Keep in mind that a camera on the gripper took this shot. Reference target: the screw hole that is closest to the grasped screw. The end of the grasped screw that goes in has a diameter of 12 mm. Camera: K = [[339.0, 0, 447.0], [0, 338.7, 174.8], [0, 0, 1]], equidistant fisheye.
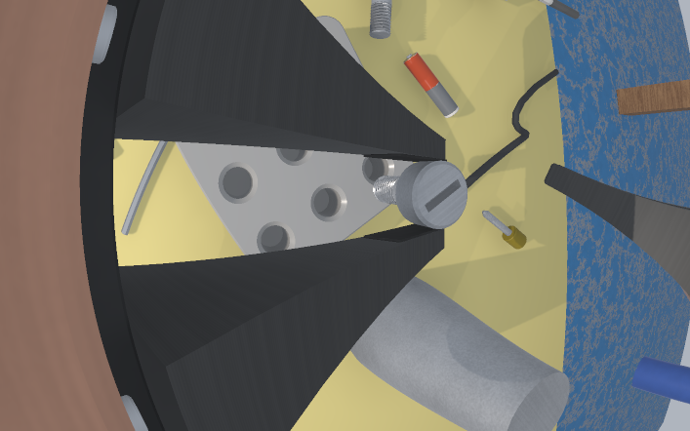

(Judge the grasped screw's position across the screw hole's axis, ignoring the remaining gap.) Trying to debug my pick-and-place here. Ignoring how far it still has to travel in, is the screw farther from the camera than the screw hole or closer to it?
Closer
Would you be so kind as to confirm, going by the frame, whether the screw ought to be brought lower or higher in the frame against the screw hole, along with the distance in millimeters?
Higher, 9.5 mm
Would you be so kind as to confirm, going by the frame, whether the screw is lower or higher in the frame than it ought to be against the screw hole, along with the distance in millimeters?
Lower, 9.5 mm
